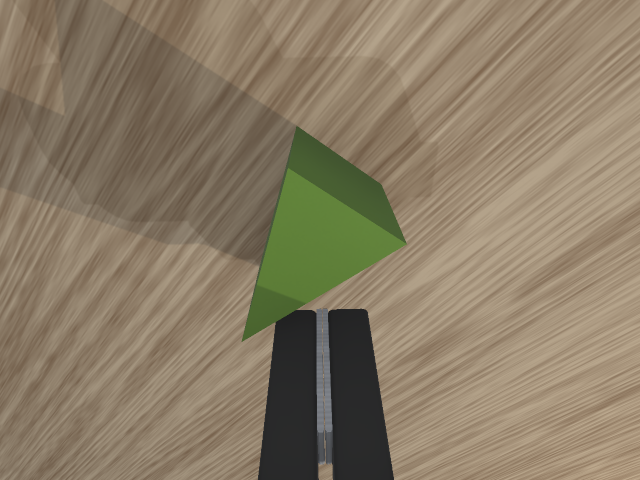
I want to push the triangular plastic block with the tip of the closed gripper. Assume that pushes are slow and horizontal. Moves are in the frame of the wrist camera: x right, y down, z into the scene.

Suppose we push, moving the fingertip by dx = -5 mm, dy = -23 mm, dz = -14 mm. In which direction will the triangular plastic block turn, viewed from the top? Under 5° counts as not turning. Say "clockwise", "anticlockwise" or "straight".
clockwise

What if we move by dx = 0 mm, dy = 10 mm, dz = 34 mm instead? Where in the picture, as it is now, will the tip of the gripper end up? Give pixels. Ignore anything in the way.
[321, 330]

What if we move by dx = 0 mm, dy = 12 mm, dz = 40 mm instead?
[321, 332]
